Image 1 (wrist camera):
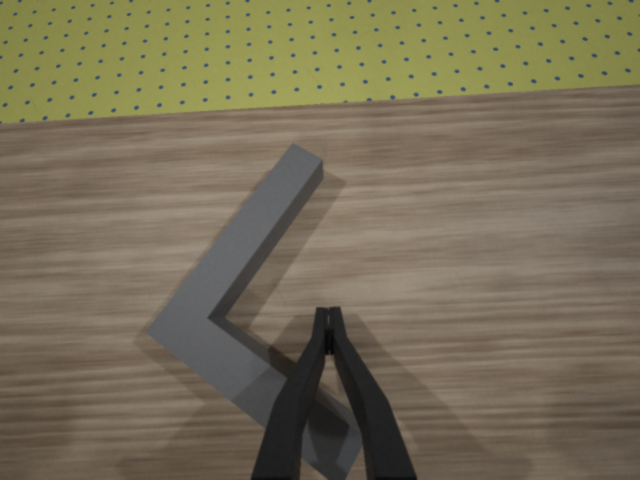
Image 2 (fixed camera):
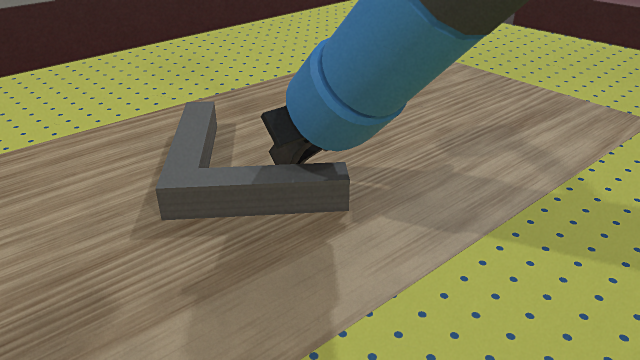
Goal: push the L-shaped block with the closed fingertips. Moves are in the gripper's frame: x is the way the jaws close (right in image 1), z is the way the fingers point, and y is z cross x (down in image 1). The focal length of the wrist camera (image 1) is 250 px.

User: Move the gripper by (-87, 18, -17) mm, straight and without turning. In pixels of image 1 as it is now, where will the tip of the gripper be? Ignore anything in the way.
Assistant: (181, 368)

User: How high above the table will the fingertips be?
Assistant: 9 mm

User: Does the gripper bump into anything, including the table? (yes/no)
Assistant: yes
